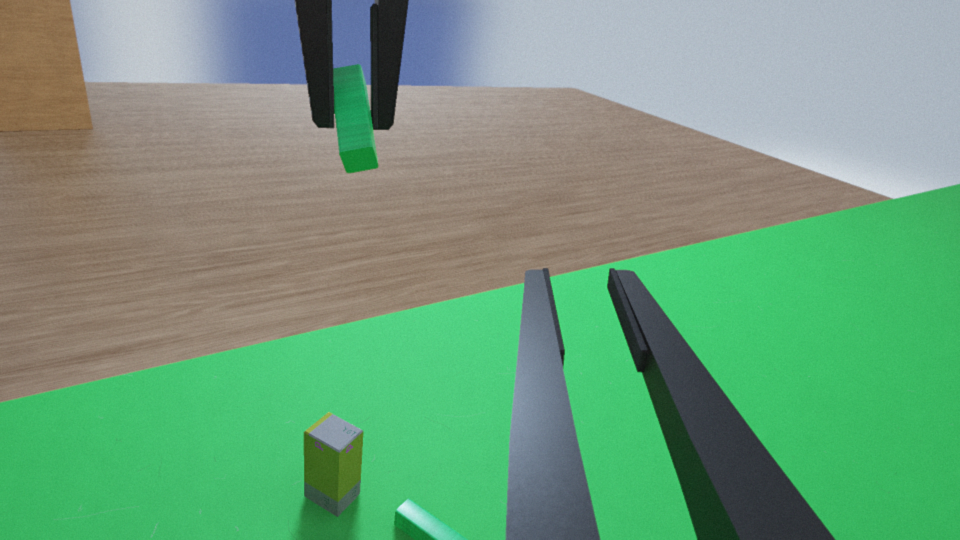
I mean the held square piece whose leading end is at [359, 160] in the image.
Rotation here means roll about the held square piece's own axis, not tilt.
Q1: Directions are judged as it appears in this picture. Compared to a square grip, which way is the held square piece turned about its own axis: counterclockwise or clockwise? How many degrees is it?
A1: counterclockwise, 16 degrees
